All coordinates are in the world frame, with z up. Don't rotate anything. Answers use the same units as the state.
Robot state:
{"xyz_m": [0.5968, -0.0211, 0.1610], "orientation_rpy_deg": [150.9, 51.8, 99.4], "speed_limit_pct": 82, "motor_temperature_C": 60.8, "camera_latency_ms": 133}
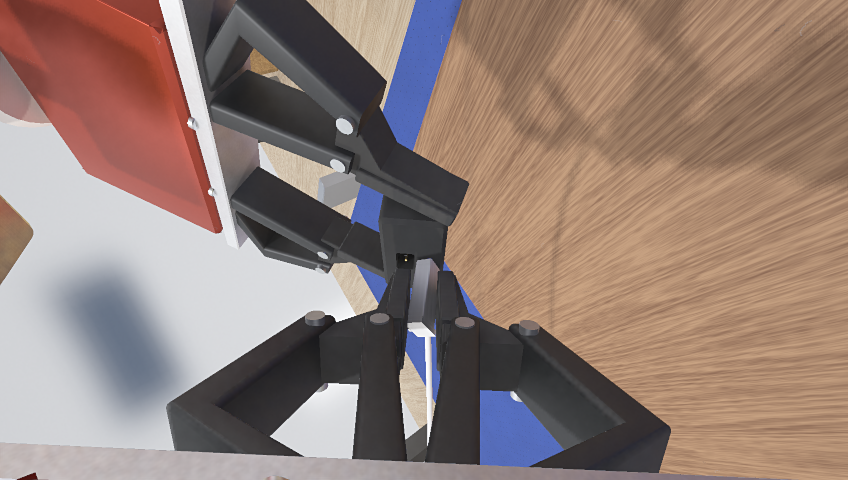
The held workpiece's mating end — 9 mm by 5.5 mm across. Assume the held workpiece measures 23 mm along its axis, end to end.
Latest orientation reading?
[150.9, 51.8, 99.4]
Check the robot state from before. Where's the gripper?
[0.5968, -0.0211, 0.1610]
